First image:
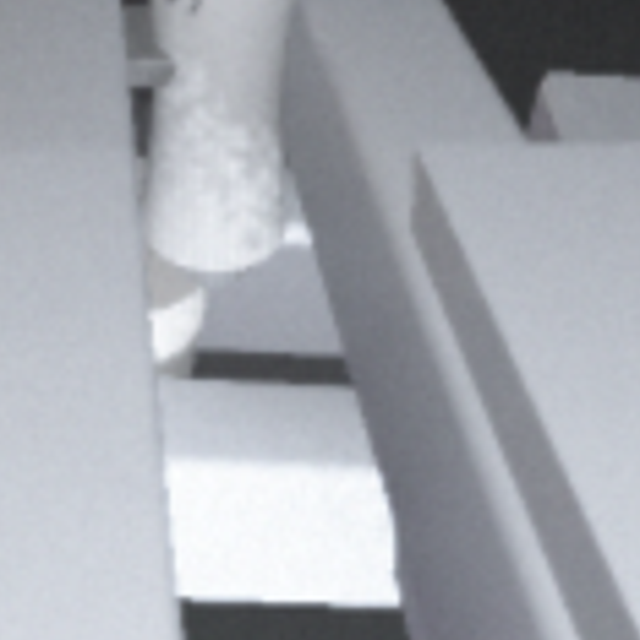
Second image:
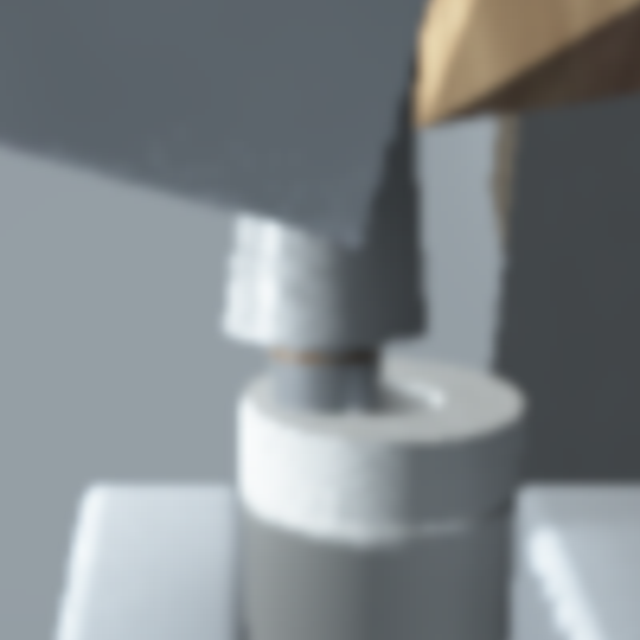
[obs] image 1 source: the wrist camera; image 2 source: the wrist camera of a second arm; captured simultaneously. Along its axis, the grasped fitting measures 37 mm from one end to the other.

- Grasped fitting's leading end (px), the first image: [210, 260]
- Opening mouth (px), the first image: [111, 238]
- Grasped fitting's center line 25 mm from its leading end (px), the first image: [220, 40]
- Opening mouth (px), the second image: [382, 397]
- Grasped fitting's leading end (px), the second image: [326, 404]
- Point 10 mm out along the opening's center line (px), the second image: [386, 260]
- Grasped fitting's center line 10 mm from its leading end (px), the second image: [329, 254]
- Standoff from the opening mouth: 2.3 mm
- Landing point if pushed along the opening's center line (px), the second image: [326, 437]
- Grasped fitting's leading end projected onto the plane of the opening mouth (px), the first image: [206, 278]
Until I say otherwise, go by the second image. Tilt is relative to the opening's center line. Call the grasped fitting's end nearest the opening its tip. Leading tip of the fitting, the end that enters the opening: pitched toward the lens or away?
Toward the lens
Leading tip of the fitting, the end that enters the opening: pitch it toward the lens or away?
Away
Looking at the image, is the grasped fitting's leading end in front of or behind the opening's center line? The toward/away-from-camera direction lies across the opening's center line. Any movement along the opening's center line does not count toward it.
In front
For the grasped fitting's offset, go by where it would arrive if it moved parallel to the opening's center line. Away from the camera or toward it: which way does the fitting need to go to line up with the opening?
away
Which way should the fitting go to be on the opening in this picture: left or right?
right
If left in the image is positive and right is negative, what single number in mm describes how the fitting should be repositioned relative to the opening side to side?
-3.8 mm
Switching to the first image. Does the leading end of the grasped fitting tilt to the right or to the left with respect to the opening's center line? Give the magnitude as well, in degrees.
Right, 6.8 degrees
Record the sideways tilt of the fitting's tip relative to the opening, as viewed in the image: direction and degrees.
Right, 6.8°
